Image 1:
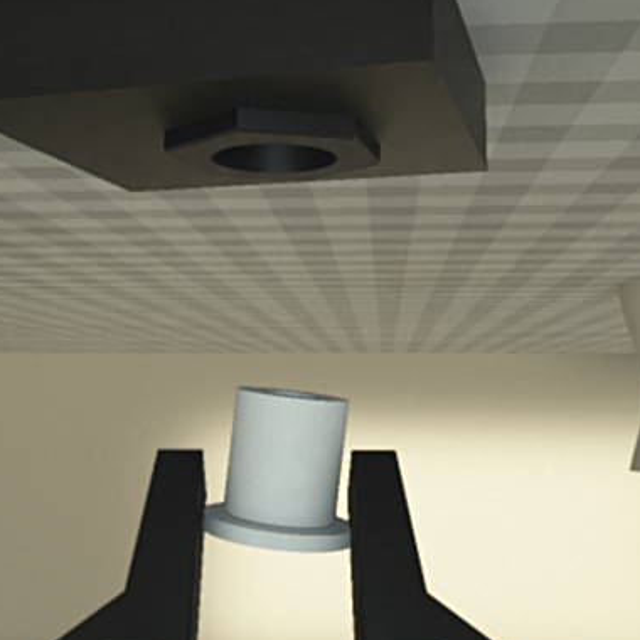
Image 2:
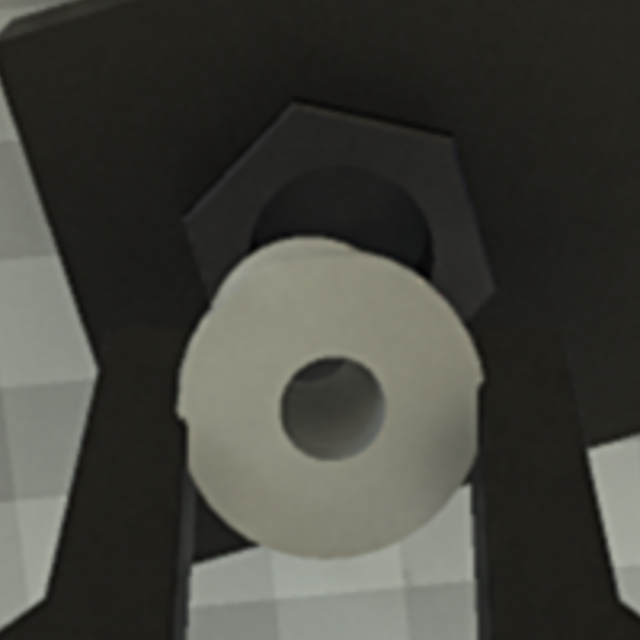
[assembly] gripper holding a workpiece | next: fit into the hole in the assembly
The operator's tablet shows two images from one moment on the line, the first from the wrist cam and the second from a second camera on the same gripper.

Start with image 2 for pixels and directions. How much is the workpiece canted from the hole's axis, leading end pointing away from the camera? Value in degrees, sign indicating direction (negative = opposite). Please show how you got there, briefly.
Leading end at [306, 336]
10 mm back along its center line: [321, 375]
If it were straight, that would be at [304, 387]
The difference has a component of 11.1 px closer to the camera
At about 14.65 px/mm, that's 11.1 / 14.65 = 0.8 mm
Its back end leans asin(0.8 / 10) = 5° that way, so its leading end points farther from the camera
=> 5
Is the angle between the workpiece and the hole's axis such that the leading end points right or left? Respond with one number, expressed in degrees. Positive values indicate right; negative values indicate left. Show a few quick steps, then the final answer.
Leading end at [306, 336]
10 mm back along its center line: [321, 375]
If it were straight, that would be at [304, 387]
The difference has a component of 16.5 px right
At about 15.28 px/mm, that's 16.5 / 15.28 = 1.1 mm
Its back end leans asin(1.1 / 10) = 6° that way, so its leading end points left
=> -6
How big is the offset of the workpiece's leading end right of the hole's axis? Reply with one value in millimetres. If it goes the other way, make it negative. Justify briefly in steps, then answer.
Leading end at [306, 336], hole at [341, 256]
Gap along the axis ≈ 29.3 mm
Pushed straight in, it lands at [312, 222]
Its miss has a component of 29.9 px left
Scale that way ≈ 11.65 px/mm
Offset = 29.9 / 11.65 = 2.6 mm
=> -2.6
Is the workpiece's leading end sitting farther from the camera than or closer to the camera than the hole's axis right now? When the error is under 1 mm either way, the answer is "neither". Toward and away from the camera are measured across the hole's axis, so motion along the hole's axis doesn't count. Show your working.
Image 2: leading end at [306, 336], hole at [341, 256]
Image 1: leading end at [293, 394], hole at [274, 159]
Let g be the gap along the axis, d the offset away from image 2's camera, and s the offset to the right in image 2
s ≈ -2.6 mm
In image 2 it looks 5.6 mm out along the axis: 0.29 g + 0.96 d + 0.03 s = 5.6
In image 1 it looks 29.2 mm out along the axis: 0.97 g - 0.23 d = 29.2
Solving: g = 29.4 mm, d = -3.0 mm
=> closer
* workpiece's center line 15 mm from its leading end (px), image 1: [279, 514]
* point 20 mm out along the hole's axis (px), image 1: [273, 317]
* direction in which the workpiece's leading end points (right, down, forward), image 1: [0.12, -0.99, 0.06]
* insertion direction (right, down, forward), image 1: [0.01, -0.99, 0.14]
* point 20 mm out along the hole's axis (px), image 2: [341, 333]
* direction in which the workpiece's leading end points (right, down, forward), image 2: [-0.12, -0.07, 0.99]
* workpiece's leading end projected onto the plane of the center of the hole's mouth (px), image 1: [294, 164]
